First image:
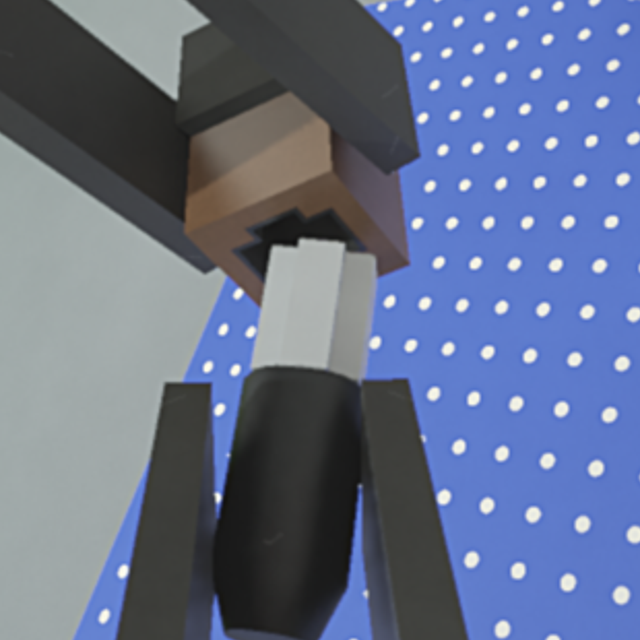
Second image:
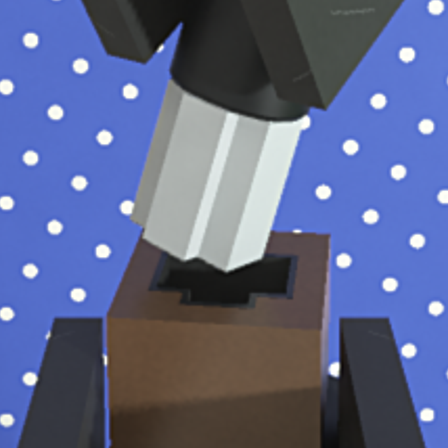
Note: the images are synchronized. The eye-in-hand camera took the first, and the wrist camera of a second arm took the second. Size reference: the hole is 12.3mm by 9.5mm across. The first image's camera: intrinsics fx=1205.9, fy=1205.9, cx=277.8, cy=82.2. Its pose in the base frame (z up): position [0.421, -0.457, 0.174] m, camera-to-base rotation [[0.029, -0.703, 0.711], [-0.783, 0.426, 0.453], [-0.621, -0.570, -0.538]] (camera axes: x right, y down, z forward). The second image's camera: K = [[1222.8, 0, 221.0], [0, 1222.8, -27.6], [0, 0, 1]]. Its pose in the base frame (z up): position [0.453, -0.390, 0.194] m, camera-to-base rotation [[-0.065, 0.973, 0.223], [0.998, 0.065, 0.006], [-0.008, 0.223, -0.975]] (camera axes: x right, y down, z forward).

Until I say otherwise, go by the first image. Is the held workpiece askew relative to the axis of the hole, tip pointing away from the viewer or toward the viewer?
toward
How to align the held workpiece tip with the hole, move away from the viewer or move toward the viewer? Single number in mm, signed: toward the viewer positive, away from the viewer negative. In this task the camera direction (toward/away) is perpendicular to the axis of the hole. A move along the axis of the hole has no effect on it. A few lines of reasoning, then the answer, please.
The first image: tip at (325, 262), hole at (299, 249)
The second image: tip at (194, 240), hole at (225, 272)
Let g be the gap along the axis, d the offset away from the first image's camera, and s the offset to the right in the first image
s ≈ 3.0 mm
In the first image it looks 1.5 mm out along the axis: 0.75 g + 0.66 d - 0.01 s = 1.5
In the second image it looks -2.9 mm across the axis (right is positive): 0.59 d - 0.81 s = -2.9
Solving: g = 2.7 mm, d = -0.8 mm
=> -0.8
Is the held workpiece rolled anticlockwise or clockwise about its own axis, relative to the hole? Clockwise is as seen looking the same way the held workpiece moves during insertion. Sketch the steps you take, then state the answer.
Across its tip, its midline runs from (275, 257) to (376, 267)
Matched to the hole, that would run from (283, 268) to (369, 256)
So it's rolled about 27° clockwise
=> clockwise
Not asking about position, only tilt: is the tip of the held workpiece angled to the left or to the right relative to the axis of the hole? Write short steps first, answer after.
Tip at (325, 262)
30 mm back along its center line: (285, 529)
If it were straight, that would be at (338, 503)
The difference has a component of 54.4 px to the left
At about 10.22 px/mm, that's 54.4 / 10.22 = 5.3 mm
Its rear end leans asin(5.3 / 30) = 10° that way, so its tip points to the right
=> right
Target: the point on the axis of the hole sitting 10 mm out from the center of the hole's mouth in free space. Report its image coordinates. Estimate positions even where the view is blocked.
(301, 318)
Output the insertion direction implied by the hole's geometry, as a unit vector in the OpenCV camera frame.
[-0.01, -0.66, 0.76]
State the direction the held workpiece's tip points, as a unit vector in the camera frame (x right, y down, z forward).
[0.16, -0.81, 0.57]
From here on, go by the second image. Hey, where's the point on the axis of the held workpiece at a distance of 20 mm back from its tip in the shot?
(251, 46)
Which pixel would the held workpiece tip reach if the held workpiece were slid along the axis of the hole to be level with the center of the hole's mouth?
(195, 267)
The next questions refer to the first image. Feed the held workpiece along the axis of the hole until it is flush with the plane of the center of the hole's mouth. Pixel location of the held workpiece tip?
(324, 243)
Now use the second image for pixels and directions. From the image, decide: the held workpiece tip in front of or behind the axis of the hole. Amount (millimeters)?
behind, 1.1 mm
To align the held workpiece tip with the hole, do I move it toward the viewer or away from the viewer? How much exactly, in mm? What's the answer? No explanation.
toward, 1.1 mm
